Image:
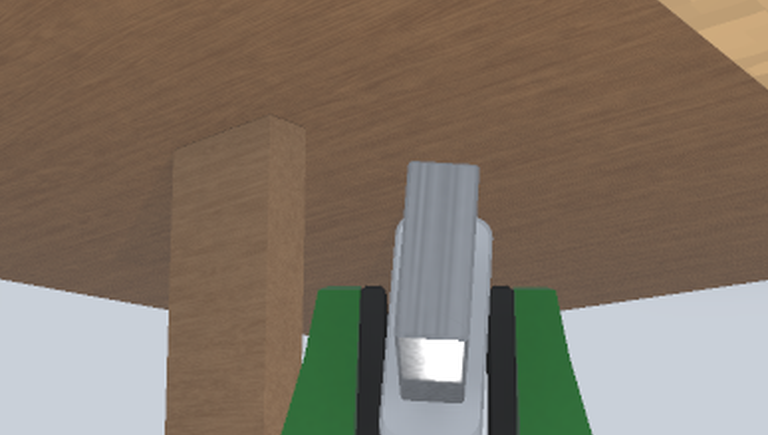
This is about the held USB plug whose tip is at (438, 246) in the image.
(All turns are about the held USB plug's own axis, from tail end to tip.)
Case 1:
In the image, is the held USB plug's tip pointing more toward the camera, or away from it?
Toward
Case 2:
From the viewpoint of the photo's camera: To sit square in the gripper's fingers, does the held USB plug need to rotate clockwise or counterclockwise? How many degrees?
3.6° counterclockwise
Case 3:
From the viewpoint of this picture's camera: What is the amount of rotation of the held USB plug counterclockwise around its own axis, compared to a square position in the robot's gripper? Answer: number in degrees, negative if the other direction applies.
-3.6
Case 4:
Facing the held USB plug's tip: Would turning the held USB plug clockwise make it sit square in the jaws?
No
